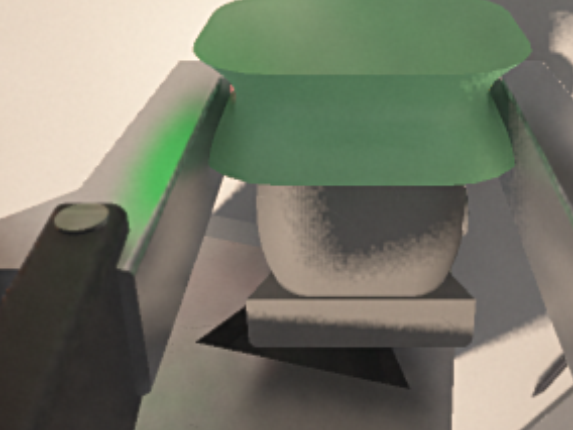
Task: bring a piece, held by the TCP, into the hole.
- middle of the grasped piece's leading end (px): (360, 316)
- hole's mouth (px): (311, 333)
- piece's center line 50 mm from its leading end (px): (361, 28)
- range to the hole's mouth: 13.0 cm
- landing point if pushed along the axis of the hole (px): (356, 341)
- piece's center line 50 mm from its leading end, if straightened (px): (409, 30)
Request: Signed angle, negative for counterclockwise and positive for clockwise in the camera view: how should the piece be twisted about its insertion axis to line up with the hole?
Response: 9°
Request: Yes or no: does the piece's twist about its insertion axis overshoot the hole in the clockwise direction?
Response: No
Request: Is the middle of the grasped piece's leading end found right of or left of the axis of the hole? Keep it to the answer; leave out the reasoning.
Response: right
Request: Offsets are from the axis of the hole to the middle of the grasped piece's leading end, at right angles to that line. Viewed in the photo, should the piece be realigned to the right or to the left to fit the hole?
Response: Left
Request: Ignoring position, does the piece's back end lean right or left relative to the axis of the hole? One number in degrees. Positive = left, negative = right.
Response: 8
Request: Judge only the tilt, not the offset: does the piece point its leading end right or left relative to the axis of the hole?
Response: right
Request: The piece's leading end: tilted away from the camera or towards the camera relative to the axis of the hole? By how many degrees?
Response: away, 1°
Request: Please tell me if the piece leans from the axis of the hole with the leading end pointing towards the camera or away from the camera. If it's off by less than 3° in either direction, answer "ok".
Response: ok
